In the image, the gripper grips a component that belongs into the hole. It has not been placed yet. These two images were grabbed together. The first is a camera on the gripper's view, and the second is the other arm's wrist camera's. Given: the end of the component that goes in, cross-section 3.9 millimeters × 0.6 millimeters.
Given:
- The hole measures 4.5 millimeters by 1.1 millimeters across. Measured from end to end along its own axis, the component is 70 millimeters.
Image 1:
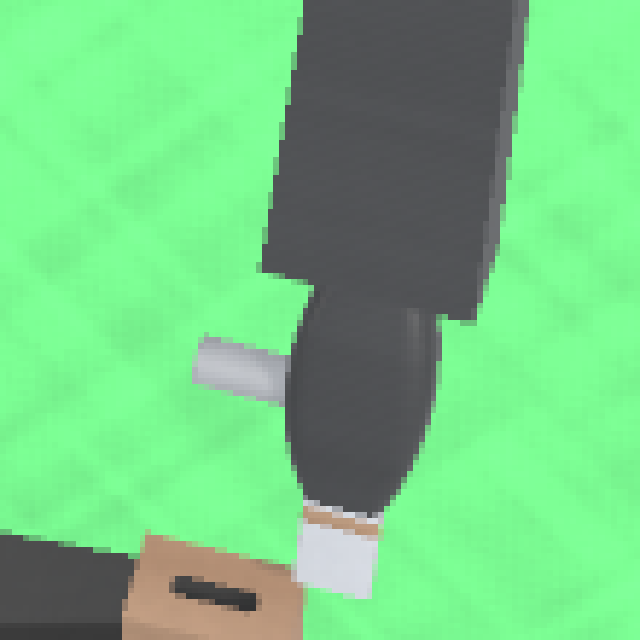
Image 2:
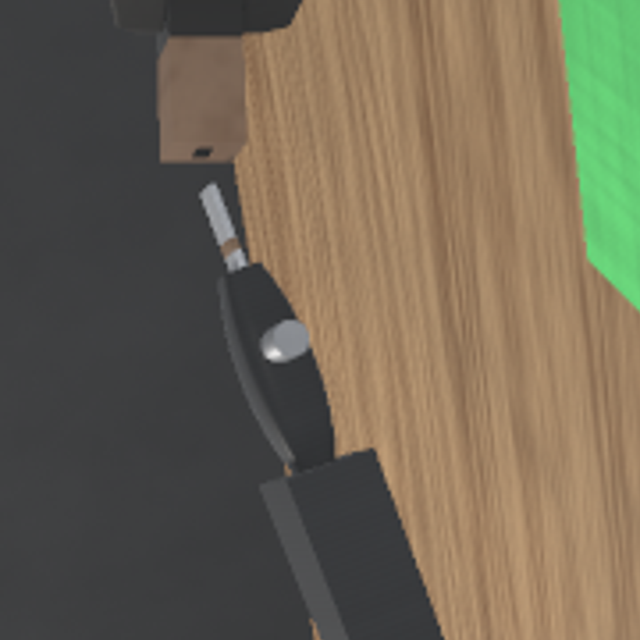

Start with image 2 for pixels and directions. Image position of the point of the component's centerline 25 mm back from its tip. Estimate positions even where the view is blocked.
(344, 544)

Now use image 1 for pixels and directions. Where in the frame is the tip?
(331, 587)

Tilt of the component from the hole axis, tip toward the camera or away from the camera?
Toward

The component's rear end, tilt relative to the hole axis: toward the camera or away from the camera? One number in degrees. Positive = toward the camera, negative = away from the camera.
-19.1

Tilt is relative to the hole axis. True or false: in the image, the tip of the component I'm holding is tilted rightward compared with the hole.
False

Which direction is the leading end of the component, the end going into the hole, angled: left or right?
left

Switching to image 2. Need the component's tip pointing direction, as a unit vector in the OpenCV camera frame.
[-0.33, -0.91, 0.25]

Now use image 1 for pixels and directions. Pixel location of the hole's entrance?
(214, 593)

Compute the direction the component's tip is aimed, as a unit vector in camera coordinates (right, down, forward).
[-0.07, 0.88, 0.46]

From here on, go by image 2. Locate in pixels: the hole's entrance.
(202, 152)

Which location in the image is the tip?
(207, 188)

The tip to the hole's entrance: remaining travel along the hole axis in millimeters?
1.5 mm

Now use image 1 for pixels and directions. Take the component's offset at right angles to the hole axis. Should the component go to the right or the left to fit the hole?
It should go to the left.

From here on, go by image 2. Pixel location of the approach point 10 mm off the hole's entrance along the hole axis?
(207, 304)

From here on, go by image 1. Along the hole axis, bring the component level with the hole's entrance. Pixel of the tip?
(330, 603)

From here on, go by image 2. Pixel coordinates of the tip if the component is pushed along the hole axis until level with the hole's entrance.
(207, 166)

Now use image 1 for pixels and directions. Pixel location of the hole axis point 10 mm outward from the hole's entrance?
(218, 485)

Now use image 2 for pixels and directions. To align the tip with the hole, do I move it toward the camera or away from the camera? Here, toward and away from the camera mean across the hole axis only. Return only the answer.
Toward

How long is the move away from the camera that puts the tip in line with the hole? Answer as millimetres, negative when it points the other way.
-5.7
